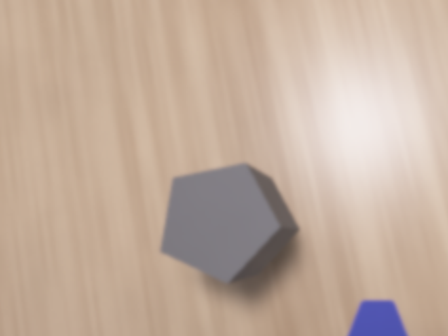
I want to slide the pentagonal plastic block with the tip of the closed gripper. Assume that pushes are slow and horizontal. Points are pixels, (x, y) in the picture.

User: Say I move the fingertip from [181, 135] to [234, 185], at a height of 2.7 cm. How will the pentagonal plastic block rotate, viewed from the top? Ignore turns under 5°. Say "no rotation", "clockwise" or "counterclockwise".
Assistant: clockwise
